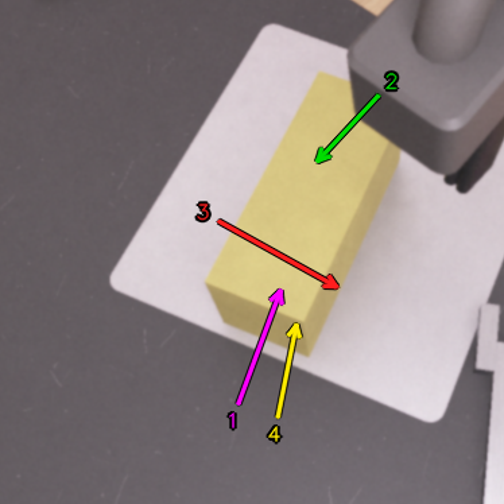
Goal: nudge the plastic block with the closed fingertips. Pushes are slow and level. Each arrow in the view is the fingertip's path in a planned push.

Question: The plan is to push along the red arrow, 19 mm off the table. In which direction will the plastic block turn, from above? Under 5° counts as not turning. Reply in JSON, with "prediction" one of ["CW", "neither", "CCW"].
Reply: {"prediction": "CCW"}
